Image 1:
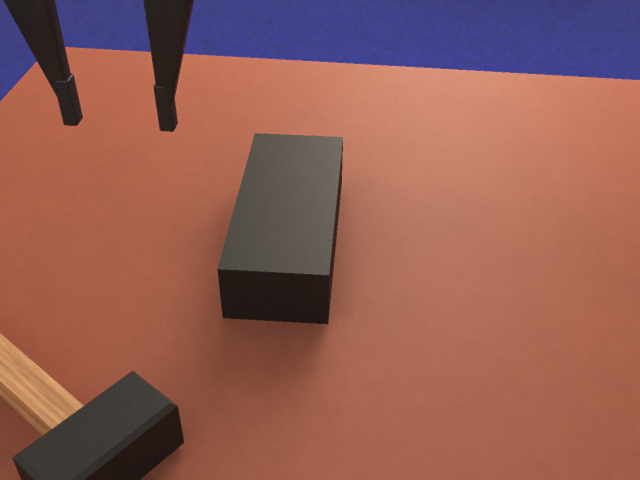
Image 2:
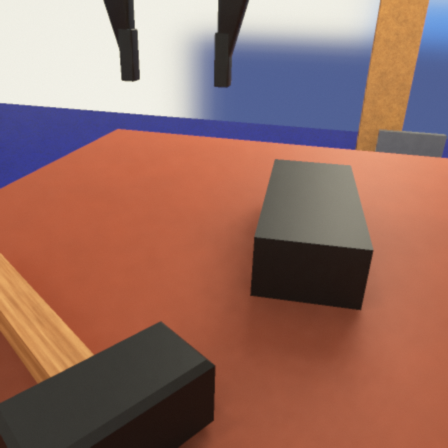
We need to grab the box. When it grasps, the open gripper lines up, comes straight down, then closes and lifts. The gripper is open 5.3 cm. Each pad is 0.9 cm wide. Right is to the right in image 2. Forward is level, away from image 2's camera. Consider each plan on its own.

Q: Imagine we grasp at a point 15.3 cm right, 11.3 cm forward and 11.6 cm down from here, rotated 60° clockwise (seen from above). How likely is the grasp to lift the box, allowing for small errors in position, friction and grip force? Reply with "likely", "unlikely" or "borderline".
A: unlikely

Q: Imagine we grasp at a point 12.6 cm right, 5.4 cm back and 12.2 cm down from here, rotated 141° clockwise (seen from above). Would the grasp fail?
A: Yes.

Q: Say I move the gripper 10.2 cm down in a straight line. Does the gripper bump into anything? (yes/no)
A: no

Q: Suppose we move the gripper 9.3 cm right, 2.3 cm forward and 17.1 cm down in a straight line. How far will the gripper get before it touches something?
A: About 10.2 cm
